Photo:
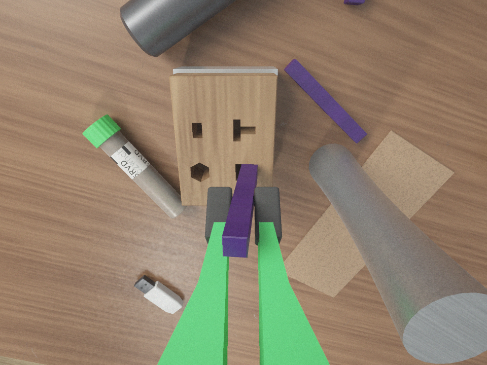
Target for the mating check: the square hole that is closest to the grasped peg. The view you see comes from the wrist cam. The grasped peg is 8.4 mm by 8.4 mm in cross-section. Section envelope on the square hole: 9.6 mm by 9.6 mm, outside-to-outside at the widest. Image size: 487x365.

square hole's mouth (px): (244, 172)
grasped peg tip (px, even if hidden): (249, 171)
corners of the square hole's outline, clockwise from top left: (235, 164), (253, 164), (253, 180), (235, 180)
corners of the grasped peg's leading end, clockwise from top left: (242, 164), (256, 164), (256, 178), (242, 177)
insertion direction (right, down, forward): [0.00, -0.42, 0.91]
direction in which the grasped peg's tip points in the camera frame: [0.09, -0.42, 0.90]
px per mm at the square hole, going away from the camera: 1.7
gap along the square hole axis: 0.5 mm
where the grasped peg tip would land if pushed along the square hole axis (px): (249, 170)

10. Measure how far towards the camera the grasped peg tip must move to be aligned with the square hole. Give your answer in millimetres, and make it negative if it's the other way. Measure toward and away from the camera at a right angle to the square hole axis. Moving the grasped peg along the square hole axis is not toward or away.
-0.8

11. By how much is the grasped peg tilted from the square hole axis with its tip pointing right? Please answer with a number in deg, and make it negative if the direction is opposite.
5
